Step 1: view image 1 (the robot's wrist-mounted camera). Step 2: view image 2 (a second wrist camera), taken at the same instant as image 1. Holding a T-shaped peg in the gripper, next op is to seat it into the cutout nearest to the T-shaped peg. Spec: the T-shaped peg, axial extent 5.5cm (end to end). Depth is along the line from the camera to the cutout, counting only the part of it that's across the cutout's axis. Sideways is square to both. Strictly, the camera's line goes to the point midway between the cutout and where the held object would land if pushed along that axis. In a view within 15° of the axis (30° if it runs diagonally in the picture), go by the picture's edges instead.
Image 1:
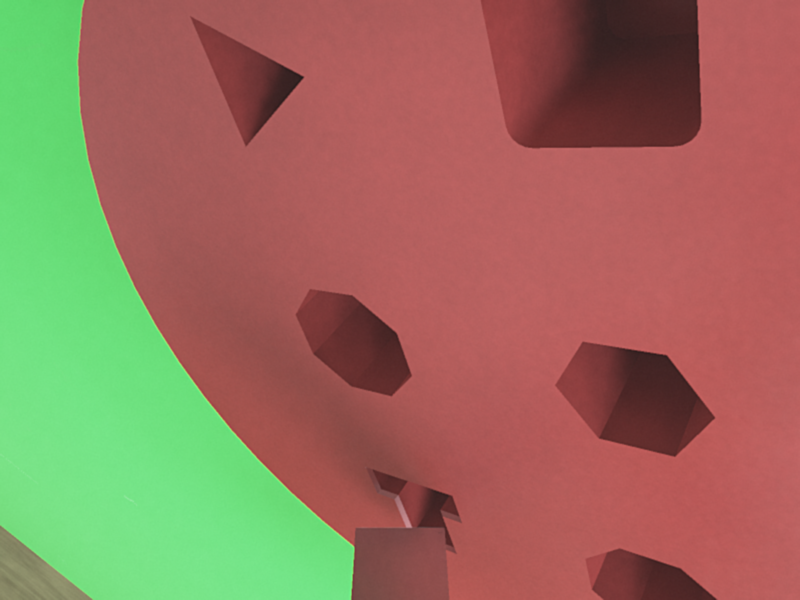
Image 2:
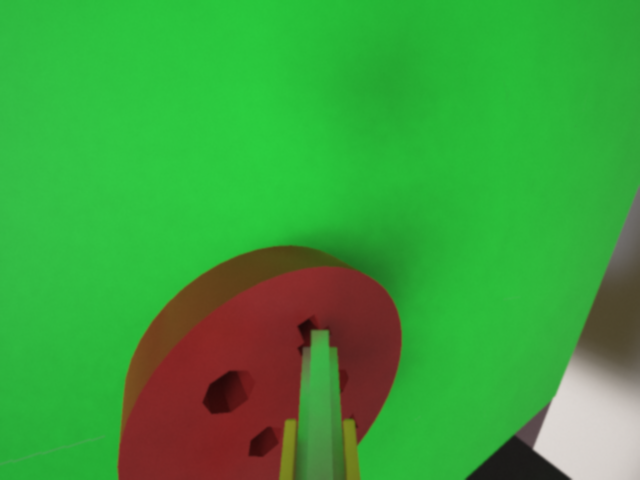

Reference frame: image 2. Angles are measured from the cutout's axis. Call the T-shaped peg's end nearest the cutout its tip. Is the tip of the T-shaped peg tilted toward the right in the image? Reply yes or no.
yes
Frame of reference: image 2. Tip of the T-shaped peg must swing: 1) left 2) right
1
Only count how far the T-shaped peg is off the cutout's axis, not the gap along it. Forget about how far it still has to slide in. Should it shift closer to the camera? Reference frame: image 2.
No
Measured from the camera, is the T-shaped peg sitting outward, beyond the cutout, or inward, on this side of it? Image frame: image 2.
Inward
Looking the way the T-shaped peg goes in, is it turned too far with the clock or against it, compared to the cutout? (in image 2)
With it
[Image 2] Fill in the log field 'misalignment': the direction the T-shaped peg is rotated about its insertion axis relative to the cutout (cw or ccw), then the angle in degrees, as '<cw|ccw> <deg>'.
cw 15
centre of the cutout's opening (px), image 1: [420, 514]
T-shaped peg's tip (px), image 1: [399, 554]
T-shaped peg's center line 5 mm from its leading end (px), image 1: [399, 580]
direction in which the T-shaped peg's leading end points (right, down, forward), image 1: [0.00, -0.52, 0.86]
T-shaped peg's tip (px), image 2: [320, 341]
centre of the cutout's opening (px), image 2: [312, 333]
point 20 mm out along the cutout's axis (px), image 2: [338, 362]
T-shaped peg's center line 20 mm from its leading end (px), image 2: [320, 388]
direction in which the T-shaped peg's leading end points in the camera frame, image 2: [0.00, -0.52, 0.86]
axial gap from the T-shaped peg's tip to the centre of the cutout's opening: 7 mm
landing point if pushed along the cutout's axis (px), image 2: [311, 331]
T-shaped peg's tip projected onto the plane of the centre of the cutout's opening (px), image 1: [422, 519]
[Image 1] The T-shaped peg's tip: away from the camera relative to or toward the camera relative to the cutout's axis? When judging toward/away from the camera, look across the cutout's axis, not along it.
away
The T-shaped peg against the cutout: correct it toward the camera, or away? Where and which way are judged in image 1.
toward the camera
